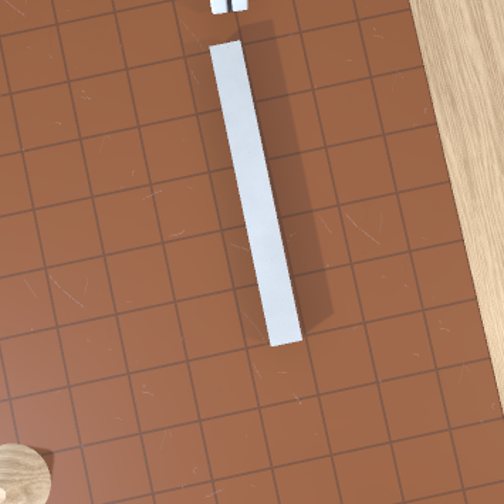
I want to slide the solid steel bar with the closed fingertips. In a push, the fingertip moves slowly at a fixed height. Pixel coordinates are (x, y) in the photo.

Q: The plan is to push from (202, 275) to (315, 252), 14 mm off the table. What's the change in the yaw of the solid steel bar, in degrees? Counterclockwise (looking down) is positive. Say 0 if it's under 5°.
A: 28

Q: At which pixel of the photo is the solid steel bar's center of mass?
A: (255, 193)

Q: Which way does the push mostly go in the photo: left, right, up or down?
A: right
